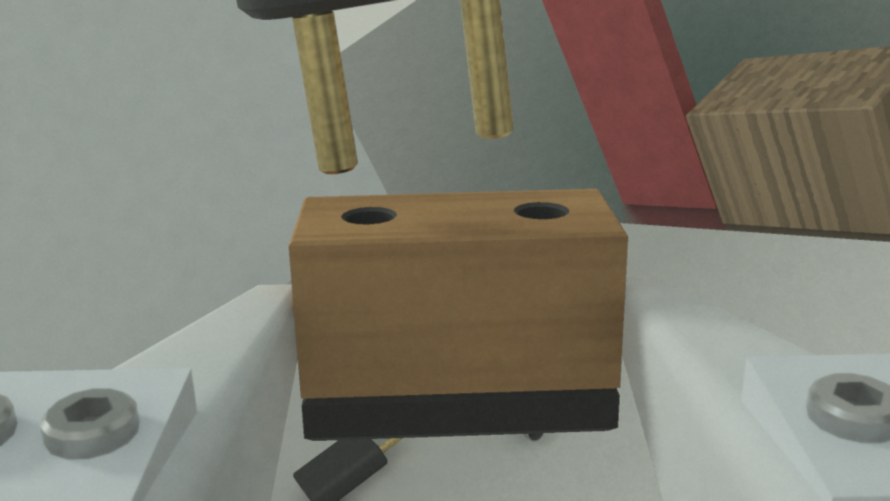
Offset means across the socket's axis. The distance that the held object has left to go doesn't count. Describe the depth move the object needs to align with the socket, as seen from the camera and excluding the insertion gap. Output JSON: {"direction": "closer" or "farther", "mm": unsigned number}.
{"direction": "closer", "mm": 4}
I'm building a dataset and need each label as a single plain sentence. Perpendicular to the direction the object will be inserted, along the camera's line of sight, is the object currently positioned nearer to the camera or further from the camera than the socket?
It is positioned further from the camera.
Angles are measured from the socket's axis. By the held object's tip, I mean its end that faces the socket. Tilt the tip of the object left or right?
Left
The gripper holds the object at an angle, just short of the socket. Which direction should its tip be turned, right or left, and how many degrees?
Left, 6 degrees
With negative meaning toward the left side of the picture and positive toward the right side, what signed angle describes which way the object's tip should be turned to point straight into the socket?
-6°
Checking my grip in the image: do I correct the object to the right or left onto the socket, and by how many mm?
Right, 4 mm
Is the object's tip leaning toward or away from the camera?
It's leaning toward the camera.
